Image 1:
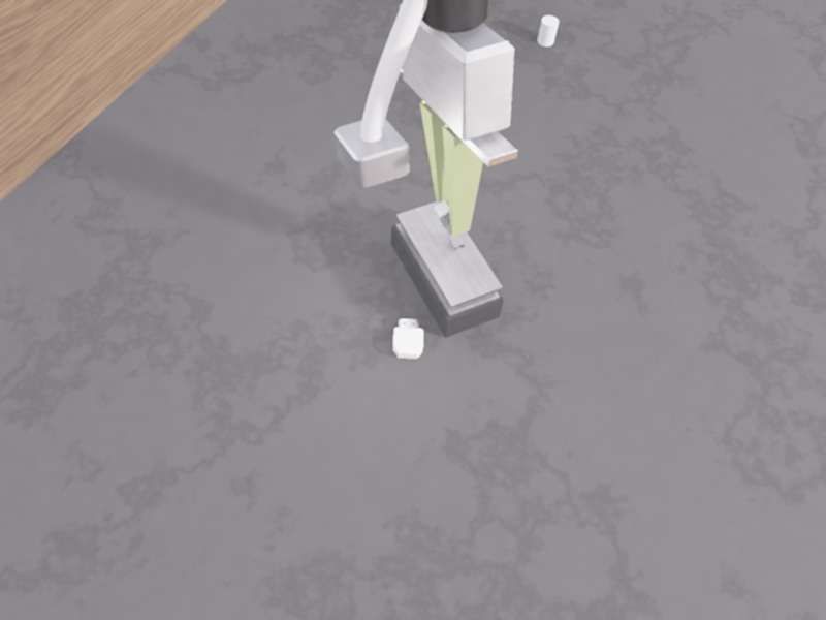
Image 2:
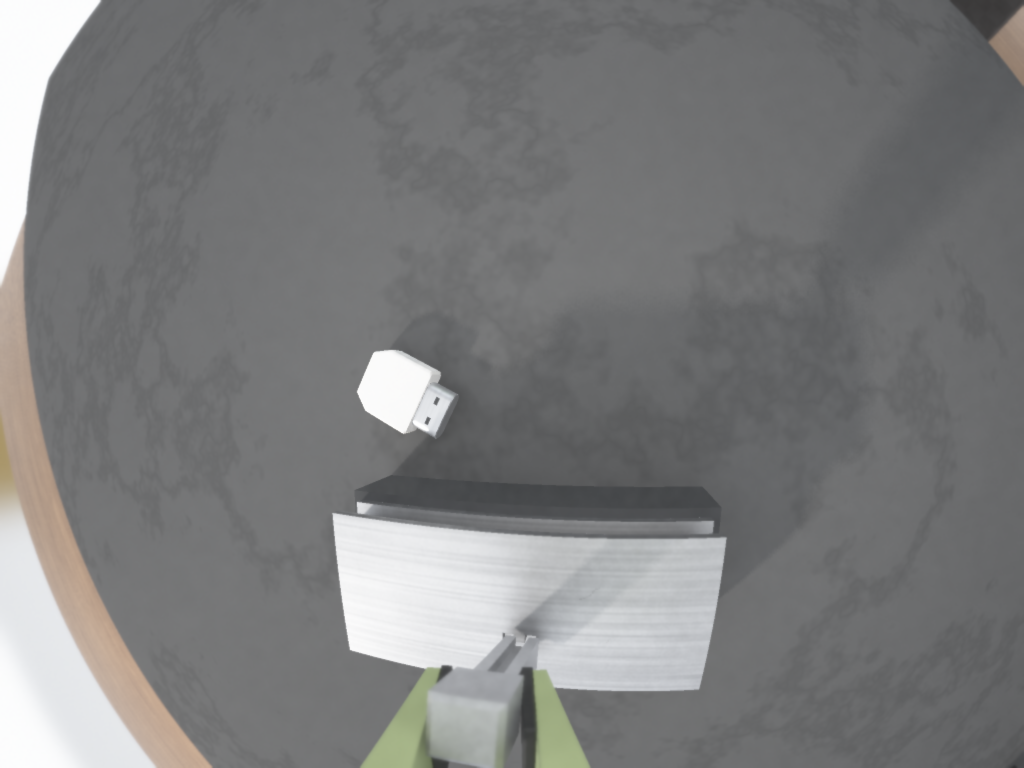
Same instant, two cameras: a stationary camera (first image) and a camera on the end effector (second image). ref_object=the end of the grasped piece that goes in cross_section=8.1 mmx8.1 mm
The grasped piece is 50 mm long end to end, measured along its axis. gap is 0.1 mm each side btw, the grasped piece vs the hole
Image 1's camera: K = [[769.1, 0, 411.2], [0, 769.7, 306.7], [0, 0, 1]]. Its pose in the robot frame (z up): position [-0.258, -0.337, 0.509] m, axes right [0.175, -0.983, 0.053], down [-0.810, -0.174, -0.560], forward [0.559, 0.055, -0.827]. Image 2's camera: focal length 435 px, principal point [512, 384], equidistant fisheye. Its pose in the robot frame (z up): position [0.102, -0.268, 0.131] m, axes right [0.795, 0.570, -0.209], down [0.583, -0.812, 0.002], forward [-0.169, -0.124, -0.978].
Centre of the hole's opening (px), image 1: [457, 244]
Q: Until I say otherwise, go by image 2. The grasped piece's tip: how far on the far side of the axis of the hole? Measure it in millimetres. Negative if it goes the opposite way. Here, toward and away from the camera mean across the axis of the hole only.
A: -0.8
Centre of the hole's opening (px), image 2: [518, 647]
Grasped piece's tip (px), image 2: [521, 652]
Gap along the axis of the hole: 2.5 mm
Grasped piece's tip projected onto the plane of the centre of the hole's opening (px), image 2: [523, 646]
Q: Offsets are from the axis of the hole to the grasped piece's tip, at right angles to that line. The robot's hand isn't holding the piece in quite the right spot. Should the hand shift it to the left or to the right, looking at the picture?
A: It should shift it to the left.
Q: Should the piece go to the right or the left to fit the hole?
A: It should go to the left.
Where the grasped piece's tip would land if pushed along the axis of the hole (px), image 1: [456, 243]
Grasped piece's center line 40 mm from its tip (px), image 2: [480, 710]
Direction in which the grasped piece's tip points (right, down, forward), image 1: [0.27, 0.42, 0.86]
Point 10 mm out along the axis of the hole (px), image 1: [459, 236]
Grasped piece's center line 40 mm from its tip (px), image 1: [445, 214]
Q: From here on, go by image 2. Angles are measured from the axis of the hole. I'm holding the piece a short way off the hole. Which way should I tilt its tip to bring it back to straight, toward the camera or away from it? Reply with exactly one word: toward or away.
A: toward
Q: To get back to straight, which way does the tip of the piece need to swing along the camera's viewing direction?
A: Toward the camera
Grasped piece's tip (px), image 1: [456, 241]
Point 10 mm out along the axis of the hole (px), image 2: [510, 670]
